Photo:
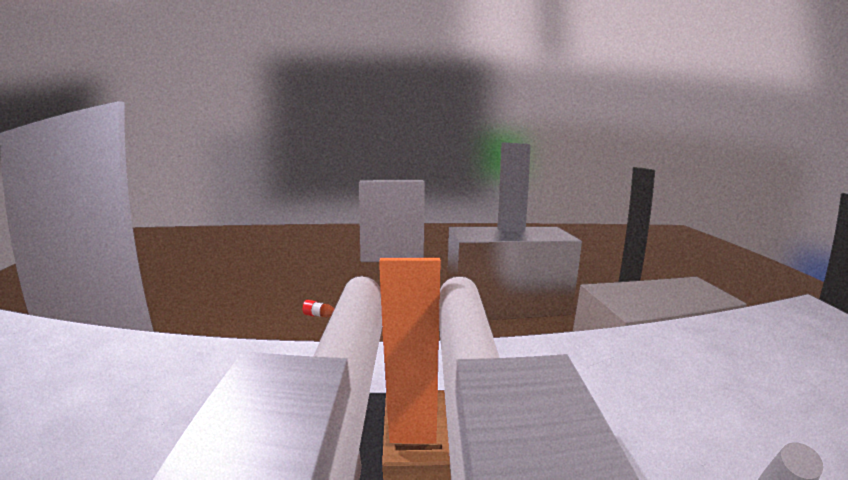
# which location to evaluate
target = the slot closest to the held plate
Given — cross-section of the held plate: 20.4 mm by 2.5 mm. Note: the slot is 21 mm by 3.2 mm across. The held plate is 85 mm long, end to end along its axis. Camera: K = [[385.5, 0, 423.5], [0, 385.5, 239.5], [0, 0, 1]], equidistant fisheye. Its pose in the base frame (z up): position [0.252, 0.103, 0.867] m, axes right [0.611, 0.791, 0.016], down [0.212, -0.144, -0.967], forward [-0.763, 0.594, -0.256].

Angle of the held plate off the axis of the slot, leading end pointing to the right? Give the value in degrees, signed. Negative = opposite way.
1
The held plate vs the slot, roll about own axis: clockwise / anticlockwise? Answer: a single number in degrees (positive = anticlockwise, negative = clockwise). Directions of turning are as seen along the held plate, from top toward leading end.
-3
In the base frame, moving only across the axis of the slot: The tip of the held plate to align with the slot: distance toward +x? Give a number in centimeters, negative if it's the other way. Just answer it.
0.09
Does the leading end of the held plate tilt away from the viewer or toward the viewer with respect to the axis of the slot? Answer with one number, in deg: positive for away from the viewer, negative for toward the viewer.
1
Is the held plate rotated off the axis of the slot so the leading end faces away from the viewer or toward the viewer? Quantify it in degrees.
away, 1 degree
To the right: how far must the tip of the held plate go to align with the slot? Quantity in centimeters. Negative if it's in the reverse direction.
0.27
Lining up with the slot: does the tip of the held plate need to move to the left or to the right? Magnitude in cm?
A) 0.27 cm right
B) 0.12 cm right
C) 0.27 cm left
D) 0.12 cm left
A
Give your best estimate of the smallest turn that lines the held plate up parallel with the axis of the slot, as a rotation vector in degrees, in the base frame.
[-1, 0, 0]
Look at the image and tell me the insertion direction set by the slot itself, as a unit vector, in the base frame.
[0.00, 0.00, -1.00]
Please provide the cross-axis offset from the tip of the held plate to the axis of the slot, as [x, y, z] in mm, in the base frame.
[0.9, 2.6, 0.0]
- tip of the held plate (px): (412,441)
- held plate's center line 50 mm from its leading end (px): (411,348)
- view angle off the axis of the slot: 44 degrees
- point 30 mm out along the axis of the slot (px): (419,396)
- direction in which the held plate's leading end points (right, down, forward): [0.00, 0.96, 0.28]
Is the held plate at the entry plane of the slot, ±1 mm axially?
no
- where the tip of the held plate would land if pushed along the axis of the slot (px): (412,448)
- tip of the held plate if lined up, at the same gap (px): (419,440)
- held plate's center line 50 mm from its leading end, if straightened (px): (413,347)
